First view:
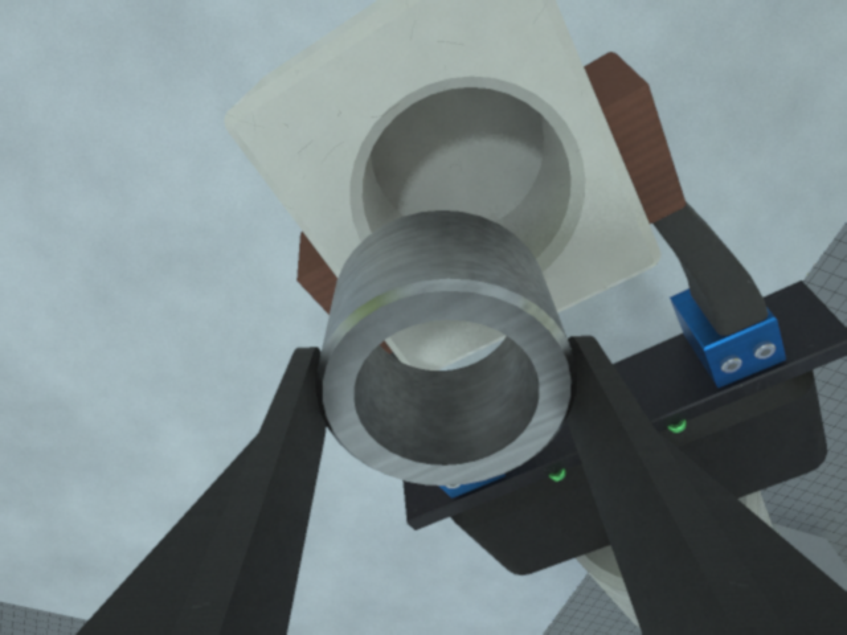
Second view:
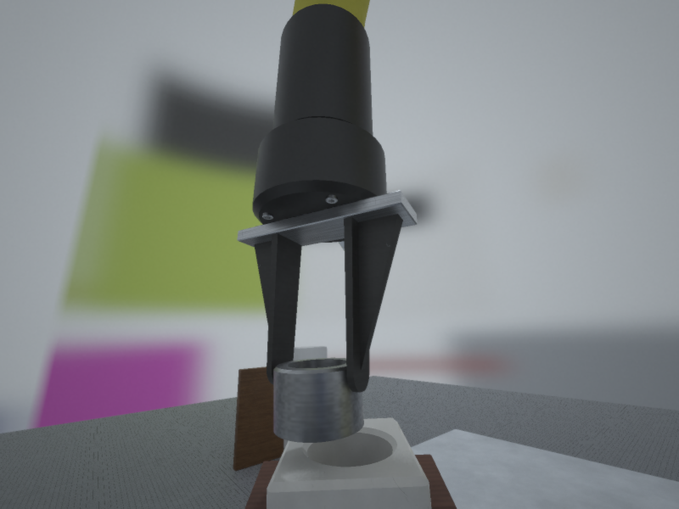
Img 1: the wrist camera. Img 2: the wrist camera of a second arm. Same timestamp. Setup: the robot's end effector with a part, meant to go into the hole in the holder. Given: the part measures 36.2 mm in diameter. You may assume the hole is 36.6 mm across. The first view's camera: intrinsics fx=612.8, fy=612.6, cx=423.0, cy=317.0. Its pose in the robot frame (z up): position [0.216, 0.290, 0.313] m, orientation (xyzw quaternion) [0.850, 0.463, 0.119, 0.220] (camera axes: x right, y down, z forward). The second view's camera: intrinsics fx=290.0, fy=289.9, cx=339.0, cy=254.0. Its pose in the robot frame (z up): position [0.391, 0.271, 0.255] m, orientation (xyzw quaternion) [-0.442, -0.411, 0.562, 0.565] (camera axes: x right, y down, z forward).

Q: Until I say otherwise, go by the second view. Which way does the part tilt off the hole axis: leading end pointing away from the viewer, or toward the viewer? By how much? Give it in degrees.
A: 0°
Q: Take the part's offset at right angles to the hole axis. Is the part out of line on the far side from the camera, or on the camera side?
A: On the camera side, 10.2 mm.
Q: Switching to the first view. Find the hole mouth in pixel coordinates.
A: (467, 200)
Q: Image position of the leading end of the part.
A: (440, 310)
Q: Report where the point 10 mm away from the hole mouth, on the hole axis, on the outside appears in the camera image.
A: (472, 223)
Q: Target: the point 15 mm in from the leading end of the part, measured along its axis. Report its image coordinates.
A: (444, 362)
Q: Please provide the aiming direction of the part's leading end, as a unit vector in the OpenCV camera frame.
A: [-0.01, -0.53, 0.85]
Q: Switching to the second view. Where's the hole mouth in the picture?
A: (349, 443)
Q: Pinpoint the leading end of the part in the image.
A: (319, 424)
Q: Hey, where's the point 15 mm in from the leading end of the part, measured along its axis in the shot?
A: (318, 384)
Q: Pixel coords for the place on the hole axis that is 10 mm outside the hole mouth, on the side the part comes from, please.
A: (348, 418)
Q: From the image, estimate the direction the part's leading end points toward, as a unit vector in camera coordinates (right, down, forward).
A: [0.05, 0.97, -0.22]
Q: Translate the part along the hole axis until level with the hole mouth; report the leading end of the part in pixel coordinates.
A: (320, 456)
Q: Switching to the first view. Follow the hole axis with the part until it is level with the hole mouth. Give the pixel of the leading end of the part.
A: (438, 278)
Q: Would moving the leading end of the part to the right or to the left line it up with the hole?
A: right
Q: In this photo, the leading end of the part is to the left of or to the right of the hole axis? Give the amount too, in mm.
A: left, 7.1 mm
